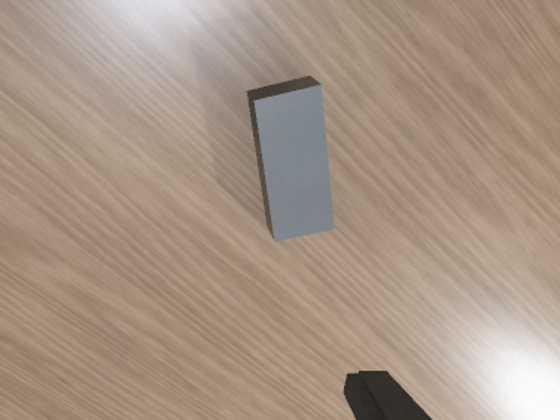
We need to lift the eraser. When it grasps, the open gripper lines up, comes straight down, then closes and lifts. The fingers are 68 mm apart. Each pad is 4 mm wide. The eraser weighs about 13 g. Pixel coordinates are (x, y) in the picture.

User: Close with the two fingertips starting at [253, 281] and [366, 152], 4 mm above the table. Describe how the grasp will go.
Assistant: It slips out as the fingers close.
